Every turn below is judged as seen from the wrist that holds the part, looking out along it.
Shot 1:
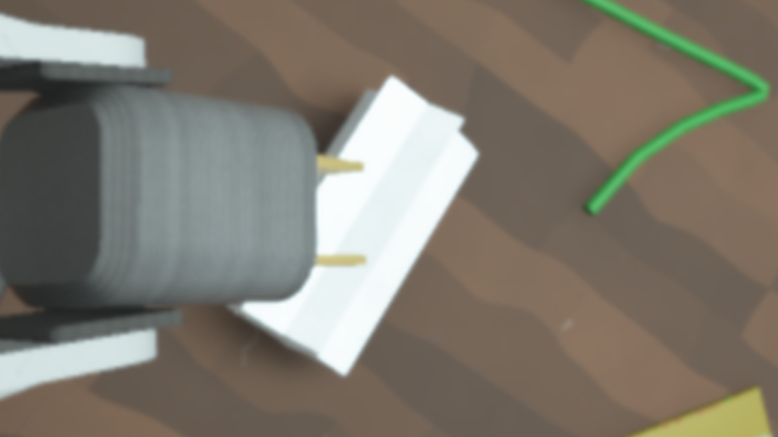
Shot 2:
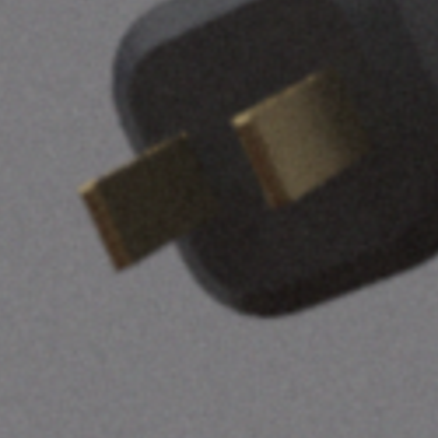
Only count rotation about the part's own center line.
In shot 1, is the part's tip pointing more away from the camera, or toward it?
away

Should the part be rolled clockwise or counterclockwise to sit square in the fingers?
clockwise

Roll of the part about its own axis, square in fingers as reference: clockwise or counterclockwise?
counterclockwise
